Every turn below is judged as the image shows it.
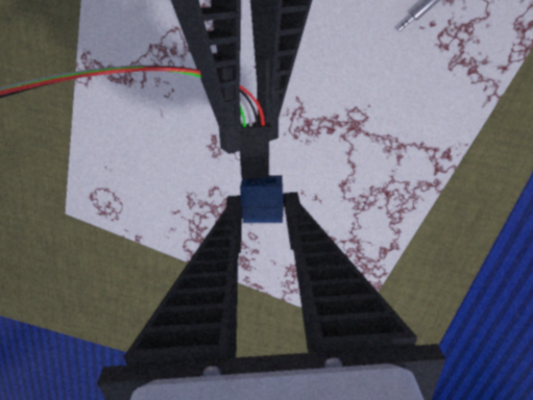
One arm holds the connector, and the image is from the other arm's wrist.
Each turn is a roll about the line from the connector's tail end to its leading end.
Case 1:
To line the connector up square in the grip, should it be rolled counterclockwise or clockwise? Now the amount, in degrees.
Counterclockwise, 28°
